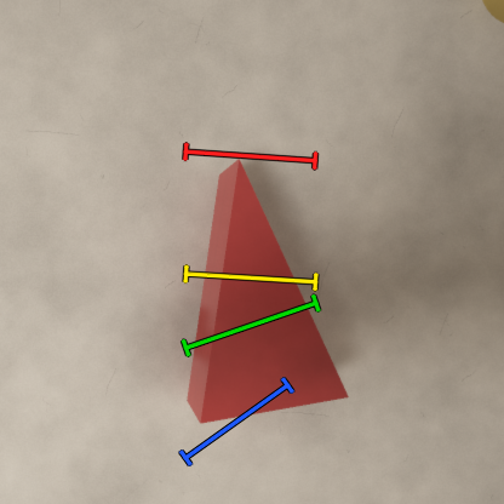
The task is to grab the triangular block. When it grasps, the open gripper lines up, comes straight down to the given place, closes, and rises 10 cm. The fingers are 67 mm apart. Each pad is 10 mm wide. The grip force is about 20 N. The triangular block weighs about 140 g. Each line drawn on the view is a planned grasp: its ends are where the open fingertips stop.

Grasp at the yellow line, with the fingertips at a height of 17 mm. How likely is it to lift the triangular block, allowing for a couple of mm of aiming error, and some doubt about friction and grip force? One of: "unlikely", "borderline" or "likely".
likely
